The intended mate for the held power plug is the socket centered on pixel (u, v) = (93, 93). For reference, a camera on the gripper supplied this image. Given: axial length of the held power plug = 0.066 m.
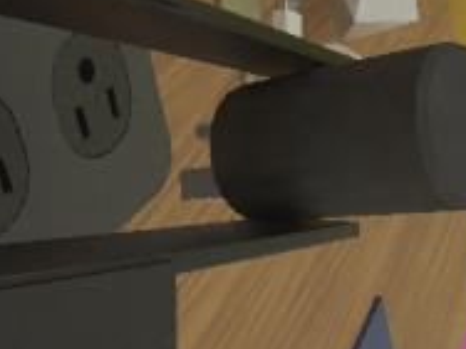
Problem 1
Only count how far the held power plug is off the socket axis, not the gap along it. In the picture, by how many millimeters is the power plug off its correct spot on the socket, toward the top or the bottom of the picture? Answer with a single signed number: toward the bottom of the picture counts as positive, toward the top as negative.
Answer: +16 mm
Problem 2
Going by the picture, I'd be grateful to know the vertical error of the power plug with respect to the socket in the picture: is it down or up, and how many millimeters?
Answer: Down, 16 mm
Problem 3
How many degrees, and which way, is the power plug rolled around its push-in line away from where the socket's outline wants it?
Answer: 27° clockwise.
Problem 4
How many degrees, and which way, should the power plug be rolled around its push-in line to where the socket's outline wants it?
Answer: 27° counterclockwise.
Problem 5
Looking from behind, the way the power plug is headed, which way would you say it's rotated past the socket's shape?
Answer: Clockwise.
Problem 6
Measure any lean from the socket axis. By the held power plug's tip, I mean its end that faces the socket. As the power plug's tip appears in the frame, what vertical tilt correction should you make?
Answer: Tip tilted up
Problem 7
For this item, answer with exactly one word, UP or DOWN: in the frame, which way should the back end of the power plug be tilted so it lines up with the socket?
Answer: DOWN
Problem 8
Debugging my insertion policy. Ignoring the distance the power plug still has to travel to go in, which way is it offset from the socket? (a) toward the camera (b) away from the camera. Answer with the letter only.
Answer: a
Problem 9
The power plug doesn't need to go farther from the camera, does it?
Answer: Yes, it does.
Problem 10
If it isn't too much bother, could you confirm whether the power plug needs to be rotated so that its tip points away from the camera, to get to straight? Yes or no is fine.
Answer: No
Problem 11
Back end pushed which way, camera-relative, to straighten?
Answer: Away from the camera.
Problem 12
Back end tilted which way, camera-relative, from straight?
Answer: Toward the camera.
